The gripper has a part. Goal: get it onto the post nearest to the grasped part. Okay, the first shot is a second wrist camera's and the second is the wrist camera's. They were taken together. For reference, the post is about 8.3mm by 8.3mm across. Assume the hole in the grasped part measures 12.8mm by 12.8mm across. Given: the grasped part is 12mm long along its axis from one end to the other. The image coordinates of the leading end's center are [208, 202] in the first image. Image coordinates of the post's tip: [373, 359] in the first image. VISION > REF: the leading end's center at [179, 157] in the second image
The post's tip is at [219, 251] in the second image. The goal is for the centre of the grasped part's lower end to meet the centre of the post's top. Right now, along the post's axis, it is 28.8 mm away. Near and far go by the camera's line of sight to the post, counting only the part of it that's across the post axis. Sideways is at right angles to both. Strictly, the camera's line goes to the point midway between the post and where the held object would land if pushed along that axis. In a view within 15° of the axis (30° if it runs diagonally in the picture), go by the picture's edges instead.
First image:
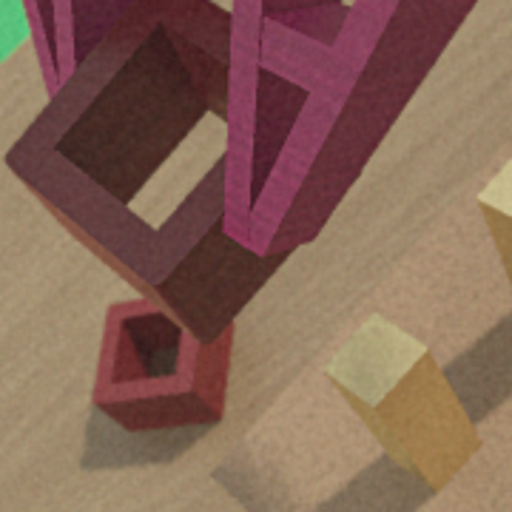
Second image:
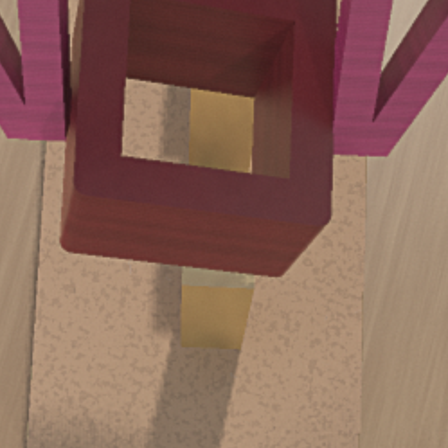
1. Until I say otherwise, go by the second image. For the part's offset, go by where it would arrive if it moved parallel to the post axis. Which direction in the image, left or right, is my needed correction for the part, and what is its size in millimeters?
Right, 4.5 mm
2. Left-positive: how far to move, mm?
-4.5 mm
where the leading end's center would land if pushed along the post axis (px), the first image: [327, 359]
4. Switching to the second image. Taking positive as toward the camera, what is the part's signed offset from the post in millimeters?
+3.1 mm
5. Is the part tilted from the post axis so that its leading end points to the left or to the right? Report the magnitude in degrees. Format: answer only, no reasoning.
11° left
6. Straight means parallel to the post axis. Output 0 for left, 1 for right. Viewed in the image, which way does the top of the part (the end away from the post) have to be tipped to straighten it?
0
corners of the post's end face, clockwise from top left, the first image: [374, 311], [428, 348], [373, 407], [322, 369]
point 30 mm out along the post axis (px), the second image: [234, 120]
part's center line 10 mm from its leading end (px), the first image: [166, 136]
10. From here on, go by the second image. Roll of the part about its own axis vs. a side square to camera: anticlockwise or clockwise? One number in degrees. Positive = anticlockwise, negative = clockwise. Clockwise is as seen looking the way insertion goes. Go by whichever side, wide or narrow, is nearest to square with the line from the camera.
19
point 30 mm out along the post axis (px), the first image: [258, 187]
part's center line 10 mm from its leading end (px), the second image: [205, 98]
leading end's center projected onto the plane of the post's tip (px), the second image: [178, 275]
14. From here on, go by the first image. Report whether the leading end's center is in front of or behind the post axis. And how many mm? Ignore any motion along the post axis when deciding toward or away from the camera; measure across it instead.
3.6 mm behind
